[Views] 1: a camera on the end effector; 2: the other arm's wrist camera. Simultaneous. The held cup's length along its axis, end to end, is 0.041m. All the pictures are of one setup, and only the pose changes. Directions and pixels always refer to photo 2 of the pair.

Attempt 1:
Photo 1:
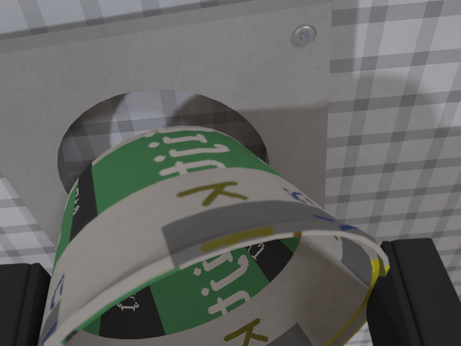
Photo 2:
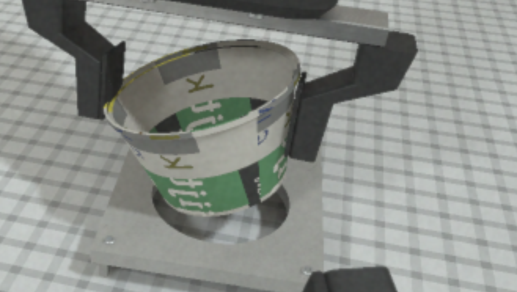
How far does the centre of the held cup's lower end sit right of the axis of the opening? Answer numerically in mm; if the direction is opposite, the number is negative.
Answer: 0.4
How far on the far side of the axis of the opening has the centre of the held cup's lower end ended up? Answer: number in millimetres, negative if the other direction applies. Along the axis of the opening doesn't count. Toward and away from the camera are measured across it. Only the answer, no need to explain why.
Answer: 2.4
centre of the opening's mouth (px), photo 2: (220, 196)
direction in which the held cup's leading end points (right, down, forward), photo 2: [0.26, 0.83, 0.49]

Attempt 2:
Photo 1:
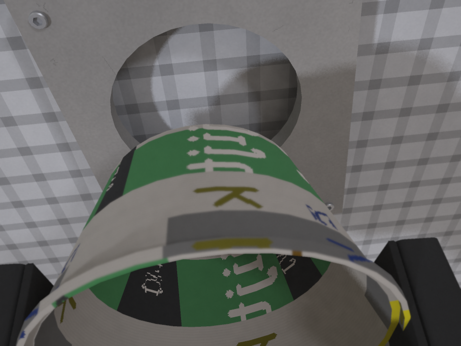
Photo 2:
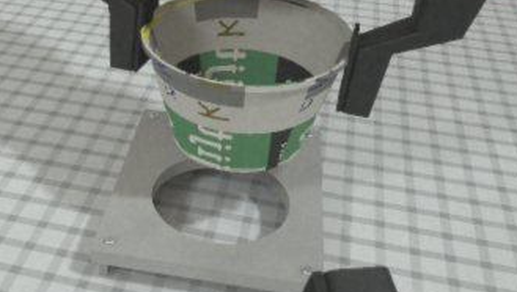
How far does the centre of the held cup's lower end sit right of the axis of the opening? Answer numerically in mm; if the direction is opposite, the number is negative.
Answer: 3.4
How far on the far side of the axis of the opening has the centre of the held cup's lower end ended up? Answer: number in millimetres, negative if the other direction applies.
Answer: 6.8
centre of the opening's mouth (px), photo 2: (220, 196)
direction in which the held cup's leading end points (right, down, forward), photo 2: [0.01, 0.79, 0.62]

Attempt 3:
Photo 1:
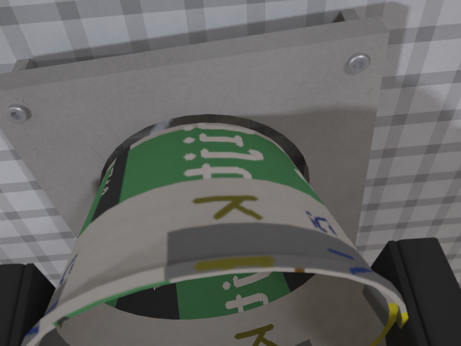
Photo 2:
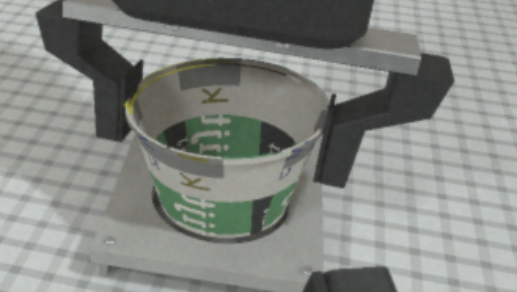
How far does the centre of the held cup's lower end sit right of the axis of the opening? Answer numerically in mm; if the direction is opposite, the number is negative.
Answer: 1.0
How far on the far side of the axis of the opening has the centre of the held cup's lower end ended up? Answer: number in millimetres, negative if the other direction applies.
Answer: -2.7
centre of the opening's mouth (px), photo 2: (220, 196)
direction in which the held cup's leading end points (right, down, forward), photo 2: [0.03, 0.82, 0.57]

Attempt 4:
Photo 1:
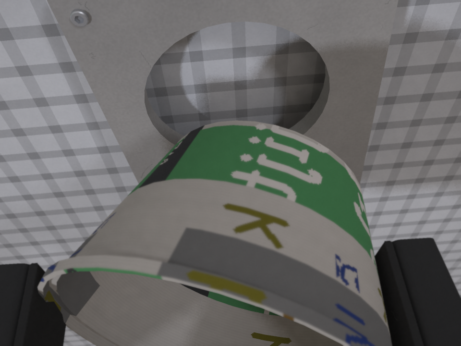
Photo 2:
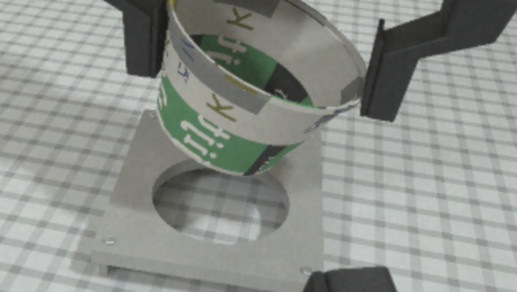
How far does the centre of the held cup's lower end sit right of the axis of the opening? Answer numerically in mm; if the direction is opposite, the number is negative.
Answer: -3.4
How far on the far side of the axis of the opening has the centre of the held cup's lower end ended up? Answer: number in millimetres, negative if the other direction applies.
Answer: 0.4
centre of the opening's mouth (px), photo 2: (220, 196)
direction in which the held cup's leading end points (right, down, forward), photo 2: [-0.35, 0.68, 0.65]

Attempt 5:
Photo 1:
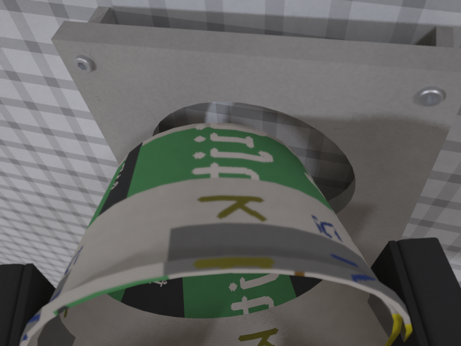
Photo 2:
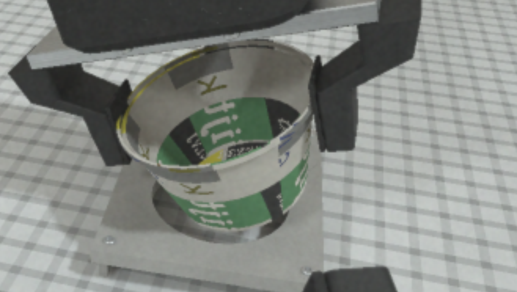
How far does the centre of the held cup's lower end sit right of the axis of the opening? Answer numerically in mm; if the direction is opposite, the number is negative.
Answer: 7.7
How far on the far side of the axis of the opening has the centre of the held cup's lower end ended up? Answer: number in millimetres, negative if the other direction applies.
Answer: -1.4
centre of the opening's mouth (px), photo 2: (220, 196)
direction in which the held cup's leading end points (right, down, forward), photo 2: [0.32, 0.73, 0.60]
